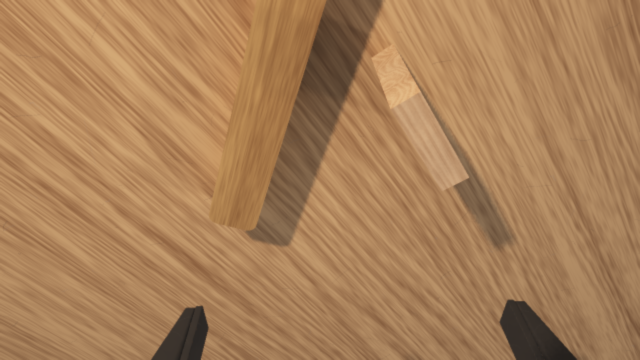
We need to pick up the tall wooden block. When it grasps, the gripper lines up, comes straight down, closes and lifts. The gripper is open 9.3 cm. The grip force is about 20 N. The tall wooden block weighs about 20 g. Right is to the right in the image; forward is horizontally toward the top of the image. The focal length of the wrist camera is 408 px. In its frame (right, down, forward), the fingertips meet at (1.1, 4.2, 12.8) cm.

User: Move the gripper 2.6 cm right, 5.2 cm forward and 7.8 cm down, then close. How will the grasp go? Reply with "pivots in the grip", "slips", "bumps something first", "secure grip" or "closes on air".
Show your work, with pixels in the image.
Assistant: Open fingertips: (293, 69) and (524, 65)
Their height above the table: 3.9 cm
Way in: clear.
The fingers overlap it by 2.3 cm from their tips.
They meet a corner or a slope.
That's too steep for friction to hold.
Answer: slips

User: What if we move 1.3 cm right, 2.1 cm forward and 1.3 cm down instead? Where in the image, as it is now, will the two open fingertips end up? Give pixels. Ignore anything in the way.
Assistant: (248, 235) and (546, 230)

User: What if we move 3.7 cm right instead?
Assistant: (322, 315) and (618, 309)
